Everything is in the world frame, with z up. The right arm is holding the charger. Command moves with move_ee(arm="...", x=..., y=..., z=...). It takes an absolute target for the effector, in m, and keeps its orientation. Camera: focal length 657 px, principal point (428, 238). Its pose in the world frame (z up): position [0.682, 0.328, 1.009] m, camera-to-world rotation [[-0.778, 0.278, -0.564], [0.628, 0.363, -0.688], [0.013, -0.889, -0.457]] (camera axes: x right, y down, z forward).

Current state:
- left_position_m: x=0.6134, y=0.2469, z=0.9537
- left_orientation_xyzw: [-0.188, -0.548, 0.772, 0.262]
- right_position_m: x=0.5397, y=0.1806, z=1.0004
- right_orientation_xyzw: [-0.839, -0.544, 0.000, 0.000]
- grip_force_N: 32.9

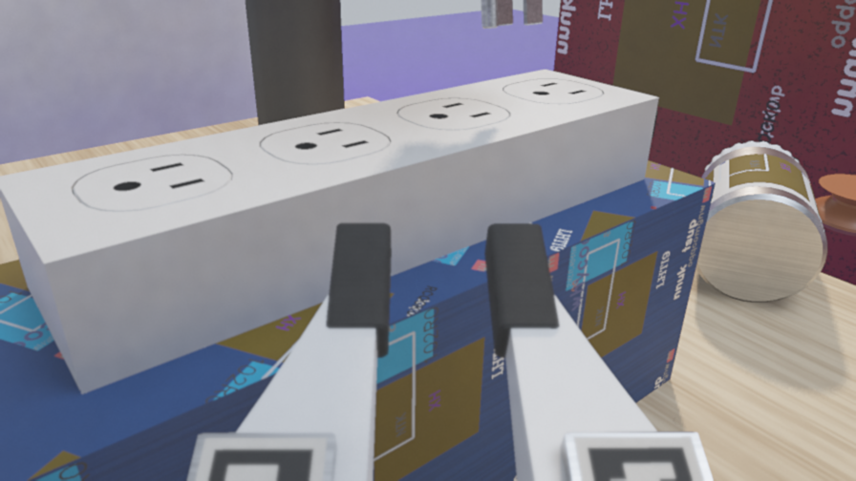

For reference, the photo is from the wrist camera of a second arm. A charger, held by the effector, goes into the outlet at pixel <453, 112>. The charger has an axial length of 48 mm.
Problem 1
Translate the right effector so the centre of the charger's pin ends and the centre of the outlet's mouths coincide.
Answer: move_ee(arm="right", x=0.5550, y=0.1762, z=0.9760)
